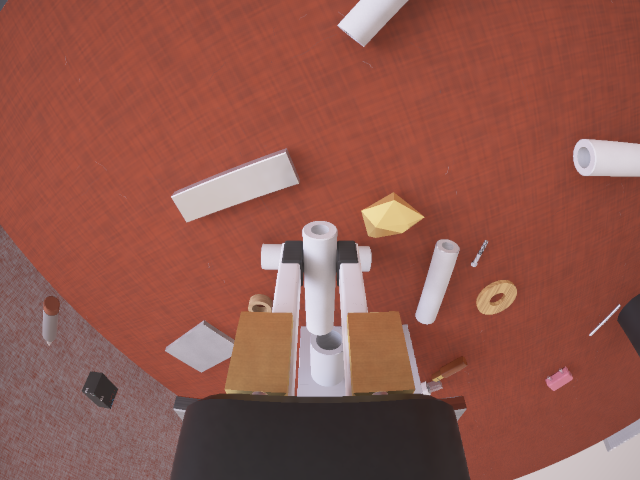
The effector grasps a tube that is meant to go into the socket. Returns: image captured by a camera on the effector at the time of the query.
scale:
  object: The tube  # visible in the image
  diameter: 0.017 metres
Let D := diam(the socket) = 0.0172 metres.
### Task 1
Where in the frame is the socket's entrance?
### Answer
(329, 339)

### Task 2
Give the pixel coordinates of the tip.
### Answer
(319, 324)

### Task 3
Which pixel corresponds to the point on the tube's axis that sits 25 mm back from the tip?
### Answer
(319, 296)

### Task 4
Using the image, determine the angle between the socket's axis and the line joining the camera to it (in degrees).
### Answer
37.3°

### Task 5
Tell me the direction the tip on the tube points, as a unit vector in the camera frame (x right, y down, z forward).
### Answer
[0.00, 0.81, 0.58]

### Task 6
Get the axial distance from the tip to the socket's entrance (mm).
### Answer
15.7 mm

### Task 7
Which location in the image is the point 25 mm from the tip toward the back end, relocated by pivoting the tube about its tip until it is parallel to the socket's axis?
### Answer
(319, 296)

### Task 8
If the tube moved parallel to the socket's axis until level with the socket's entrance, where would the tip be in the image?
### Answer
(319, 339)
